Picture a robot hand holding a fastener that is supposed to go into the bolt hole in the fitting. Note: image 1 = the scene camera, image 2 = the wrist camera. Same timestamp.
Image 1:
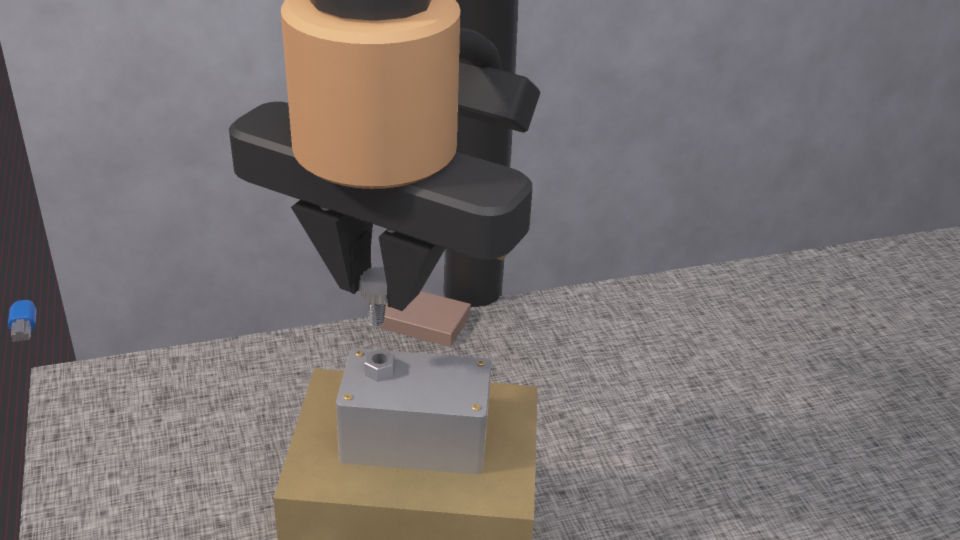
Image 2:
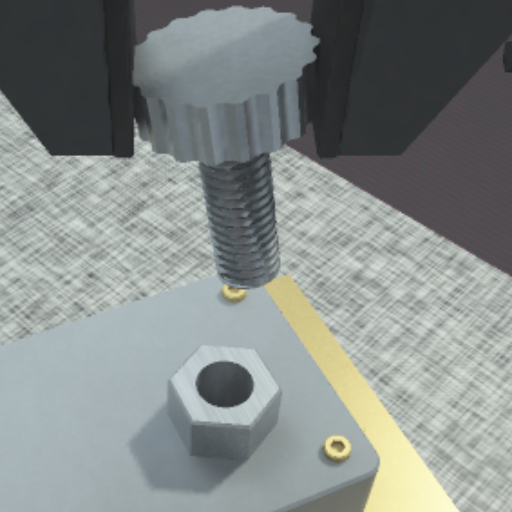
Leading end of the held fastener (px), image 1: [375, 321]
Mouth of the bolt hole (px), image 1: [379, 358]
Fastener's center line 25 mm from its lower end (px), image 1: [379, 285]
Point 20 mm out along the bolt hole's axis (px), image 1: [379, 327]
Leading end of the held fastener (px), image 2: [248, 269]
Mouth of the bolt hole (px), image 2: [224, 383]
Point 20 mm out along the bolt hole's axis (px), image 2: [231, 286]
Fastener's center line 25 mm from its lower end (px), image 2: [224, 81]
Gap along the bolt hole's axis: 22.9 mm
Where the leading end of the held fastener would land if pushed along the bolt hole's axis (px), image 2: [238, 382]
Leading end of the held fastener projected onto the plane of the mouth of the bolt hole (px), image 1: [376, 357]
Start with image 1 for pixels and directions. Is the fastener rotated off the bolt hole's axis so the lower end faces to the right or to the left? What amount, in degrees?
Left, 5°
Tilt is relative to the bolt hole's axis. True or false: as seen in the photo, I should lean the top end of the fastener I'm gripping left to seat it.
True
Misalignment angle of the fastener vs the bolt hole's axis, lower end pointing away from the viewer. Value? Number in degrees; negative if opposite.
9
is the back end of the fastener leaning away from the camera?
no
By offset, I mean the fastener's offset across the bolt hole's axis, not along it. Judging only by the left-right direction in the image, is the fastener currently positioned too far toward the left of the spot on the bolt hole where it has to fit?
Yes
